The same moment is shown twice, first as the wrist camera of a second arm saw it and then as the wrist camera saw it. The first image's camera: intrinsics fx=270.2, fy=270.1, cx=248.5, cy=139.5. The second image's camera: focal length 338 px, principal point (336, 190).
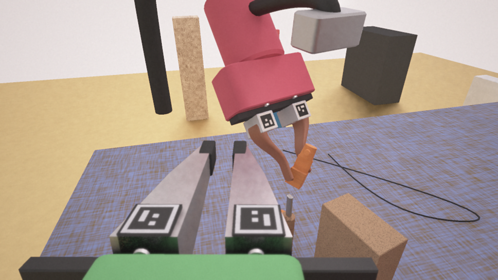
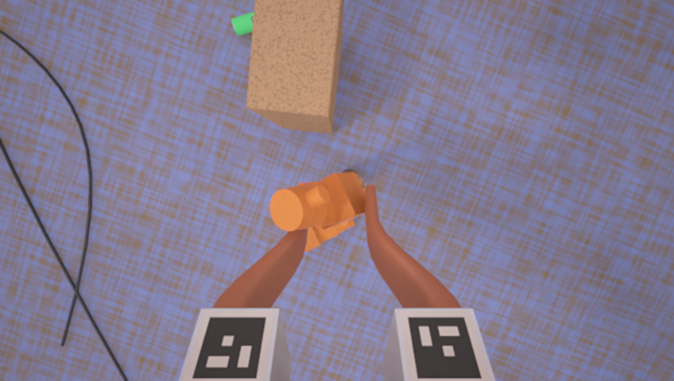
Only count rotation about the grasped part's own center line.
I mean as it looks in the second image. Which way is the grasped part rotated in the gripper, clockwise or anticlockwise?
Anticlockwise

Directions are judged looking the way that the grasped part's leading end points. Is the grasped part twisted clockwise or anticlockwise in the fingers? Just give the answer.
Anticlockwise
